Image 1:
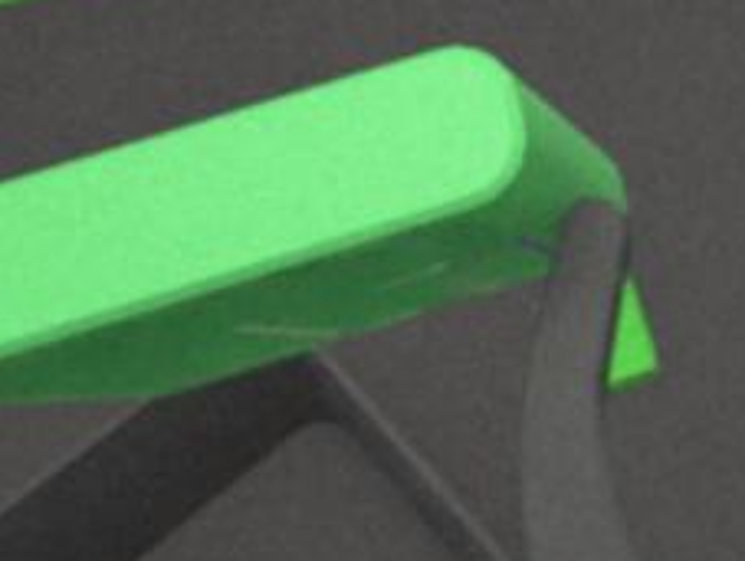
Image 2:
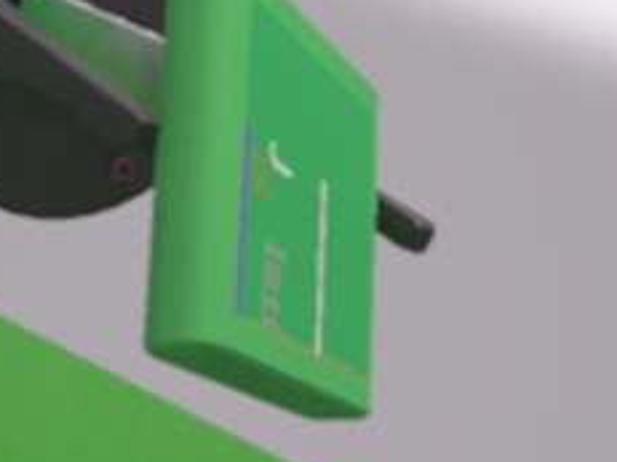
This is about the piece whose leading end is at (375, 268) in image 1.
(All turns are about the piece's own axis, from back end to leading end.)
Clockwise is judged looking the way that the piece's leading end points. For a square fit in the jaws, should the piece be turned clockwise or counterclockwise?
Clockwise
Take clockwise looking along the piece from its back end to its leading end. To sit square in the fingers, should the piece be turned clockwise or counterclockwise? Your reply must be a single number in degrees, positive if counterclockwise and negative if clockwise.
-19
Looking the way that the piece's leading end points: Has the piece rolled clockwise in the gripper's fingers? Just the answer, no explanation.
No
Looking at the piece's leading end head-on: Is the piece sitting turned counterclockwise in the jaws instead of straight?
No
